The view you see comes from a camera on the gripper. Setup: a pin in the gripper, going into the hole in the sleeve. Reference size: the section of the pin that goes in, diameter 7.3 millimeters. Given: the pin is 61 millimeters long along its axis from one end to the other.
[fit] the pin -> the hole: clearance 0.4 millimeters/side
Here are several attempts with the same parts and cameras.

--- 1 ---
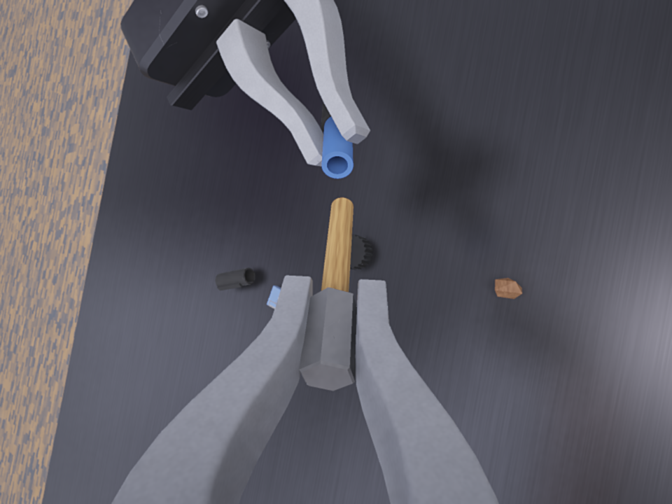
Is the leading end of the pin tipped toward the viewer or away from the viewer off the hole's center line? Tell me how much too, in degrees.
away, 2°

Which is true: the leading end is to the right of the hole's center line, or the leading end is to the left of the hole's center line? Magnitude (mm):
right, 2 mm

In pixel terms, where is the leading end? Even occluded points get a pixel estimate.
(342, 206)

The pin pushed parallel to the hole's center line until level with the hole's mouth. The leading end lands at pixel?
(342, 160)

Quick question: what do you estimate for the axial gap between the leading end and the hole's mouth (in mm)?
28 mm

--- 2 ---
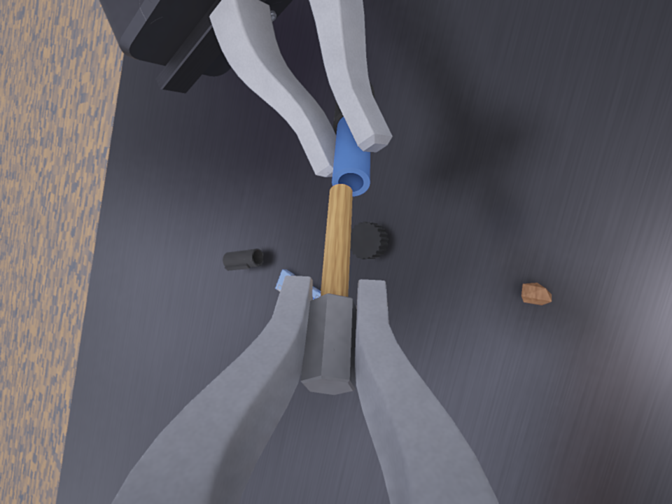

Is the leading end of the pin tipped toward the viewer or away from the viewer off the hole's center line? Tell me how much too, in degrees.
toward, 2°

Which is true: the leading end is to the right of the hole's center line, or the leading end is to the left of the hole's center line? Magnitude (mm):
left, 3 mm

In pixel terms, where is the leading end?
(341, 192)

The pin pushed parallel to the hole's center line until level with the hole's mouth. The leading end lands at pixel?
(341, 187)

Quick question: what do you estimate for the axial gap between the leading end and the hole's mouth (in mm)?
2 mm

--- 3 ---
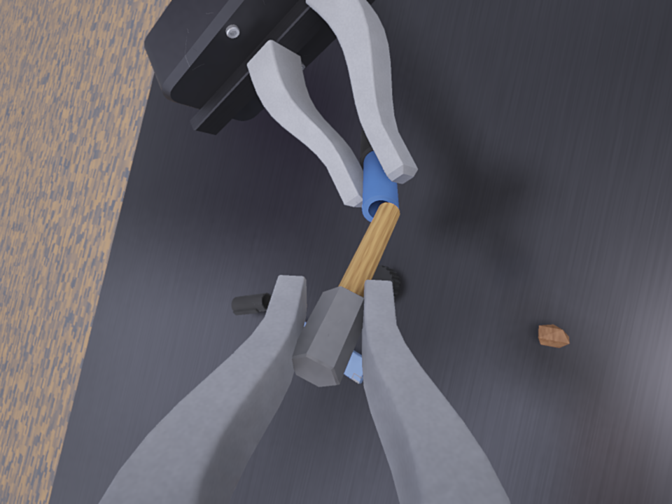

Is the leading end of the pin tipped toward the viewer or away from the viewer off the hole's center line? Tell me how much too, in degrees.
away, 2°

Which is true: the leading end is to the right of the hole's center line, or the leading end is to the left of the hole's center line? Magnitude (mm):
right, 3 mm

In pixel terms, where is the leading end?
(389, 211)

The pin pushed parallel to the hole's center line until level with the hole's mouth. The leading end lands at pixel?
(388, 208)

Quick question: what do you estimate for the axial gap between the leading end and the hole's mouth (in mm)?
2 mm

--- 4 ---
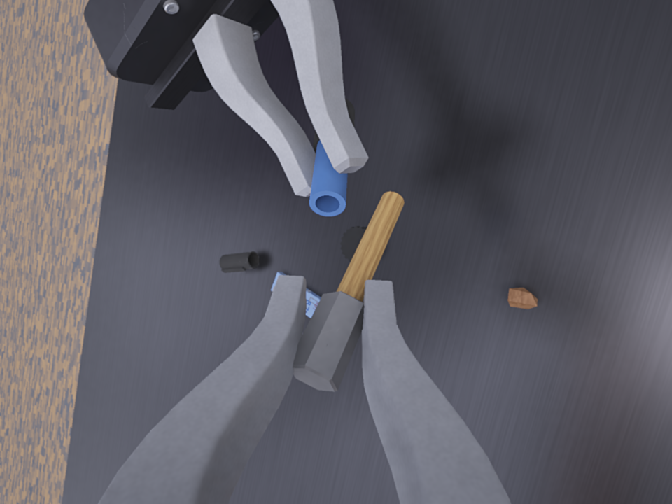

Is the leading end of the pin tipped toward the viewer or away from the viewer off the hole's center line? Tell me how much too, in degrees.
0°

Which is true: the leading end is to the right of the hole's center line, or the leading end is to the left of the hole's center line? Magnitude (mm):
right, 21 mm

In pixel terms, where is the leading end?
(393, 200)

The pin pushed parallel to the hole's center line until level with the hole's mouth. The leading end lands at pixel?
(392, 195)

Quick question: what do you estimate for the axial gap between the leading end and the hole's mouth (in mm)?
2 mm
